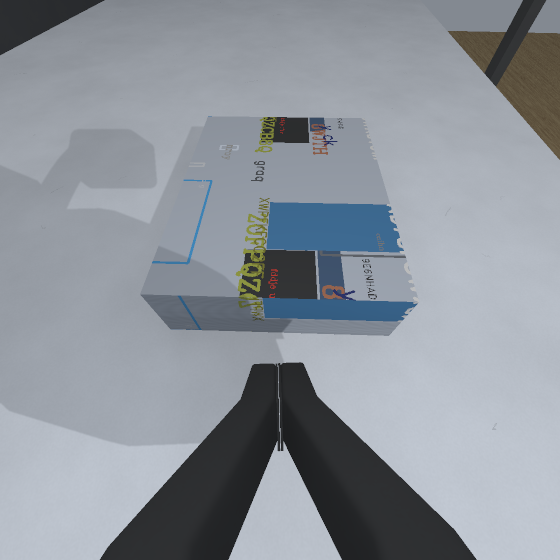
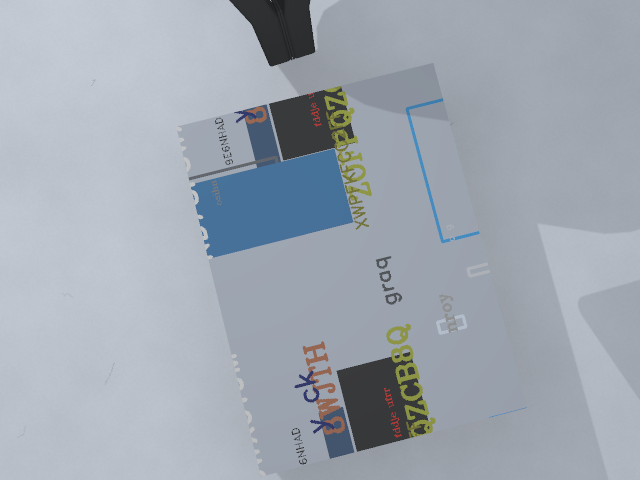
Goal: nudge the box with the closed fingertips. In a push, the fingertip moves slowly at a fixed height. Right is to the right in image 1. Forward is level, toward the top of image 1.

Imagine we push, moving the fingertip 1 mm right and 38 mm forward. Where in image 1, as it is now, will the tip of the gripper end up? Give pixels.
(280, 295)

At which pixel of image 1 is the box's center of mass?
(282, 207)

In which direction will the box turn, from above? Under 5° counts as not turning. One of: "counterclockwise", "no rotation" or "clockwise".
no rotation
